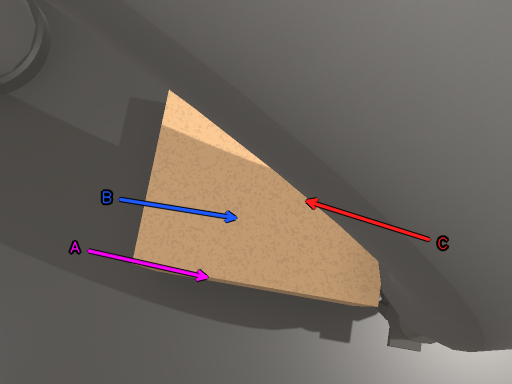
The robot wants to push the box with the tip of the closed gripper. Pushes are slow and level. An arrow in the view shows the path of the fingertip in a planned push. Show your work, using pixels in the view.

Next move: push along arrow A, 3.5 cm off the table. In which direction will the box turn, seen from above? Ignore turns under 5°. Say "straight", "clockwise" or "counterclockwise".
Center of mass: (270, 195)
Path: (89, 250) to (205, 277)
Looking along the push, its line passes 6.3 cm right of the center of mass.
Pushing on the right turns it counterclockwise.
Answer: counterclockwise
